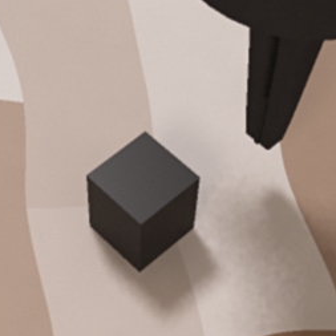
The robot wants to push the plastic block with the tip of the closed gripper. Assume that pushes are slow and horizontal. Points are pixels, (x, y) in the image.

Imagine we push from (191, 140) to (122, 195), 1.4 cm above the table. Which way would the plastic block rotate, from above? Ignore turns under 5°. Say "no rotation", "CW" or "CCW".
CCW
